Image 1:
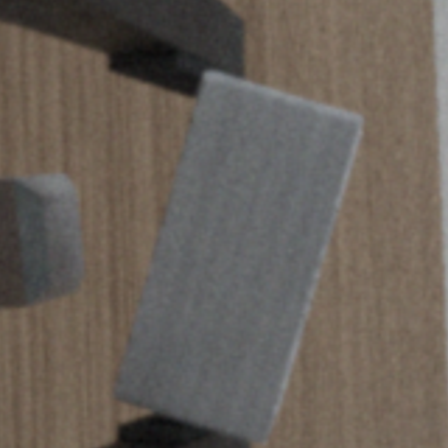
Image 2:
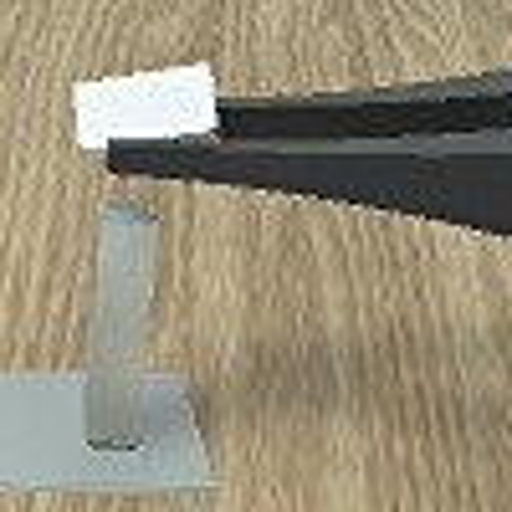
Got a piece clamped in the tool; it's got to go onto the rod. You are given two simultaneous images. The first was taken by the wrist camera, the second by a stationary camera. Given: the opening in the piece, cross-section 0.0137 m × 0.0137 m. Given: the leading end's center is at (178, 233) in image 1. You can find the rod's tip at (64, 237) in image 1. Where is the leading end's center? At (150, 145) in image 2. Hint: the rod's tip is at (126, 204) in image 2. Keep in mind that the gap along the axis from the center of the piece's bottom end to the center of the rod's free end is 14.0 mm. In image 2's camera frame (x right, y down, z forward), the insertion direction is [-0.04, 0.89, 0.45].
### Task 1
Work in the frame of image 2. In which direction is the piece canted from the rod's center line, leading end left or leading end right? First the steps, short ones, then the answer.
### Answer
Leading end at (150, 145)
10 mm back along its center line: (144, 100)
If it were straight, that would be at (153, 101)
The difference has a component of 9.1 px left
At about 4.42 px/mm, that's 9.1 / 4.42 = 2.1 mm
Its tail end leans asin(2.1 / 10) = 12° that way, so its leading end points right
Final answer: right

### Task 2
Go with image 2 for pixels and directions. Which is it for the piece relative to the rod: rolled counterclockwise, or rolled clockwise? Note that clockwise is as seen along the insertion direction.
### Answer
clockwise

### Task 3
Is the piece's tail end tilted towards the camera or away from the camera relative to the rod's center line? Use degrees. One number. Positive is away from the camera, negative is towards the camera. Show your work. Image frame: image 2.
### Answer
If it were straight, the piece would be seen about 75° from end-on
It's seen about 94° from end-on
Its tail end leans 94 - 75 = 19° away from the camera, so its leading end points towards the camera
Final answer: 19

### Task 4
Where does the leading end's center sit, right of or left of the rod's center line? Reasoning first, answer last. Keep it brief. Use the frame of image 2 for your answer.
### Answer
Leading end at (150, 145), rod at (126, 204)
Gap along the axis ≈ 14.0 mm
Pushed straight on, it lands at (146, 205)
Its miss has a component of 19.9 px right
Scale that way ≈ 4.36 px/mm
Offset = 19.9 / 4.36 = 4.6 mm
Final answer: right
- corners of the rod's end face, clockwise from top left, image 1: (42, 196), (77, 191), (85, 275), (51, 285)
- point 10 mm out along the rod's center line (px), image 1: (154, 231)
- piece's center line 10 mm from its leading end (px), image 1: (274, 262)
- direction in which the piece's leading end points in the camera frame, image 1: [-0.96, -0.29, -0.01]
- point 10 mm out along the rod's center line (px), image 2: (129, 162)
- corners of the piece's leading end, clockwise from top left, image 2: (81, 150), (218, 129), (216, 139), (85, 160)
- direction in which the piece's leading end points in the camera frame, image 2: [0.15, 0.98, 0.11]
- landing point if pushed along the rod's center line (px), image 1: (46, 241)
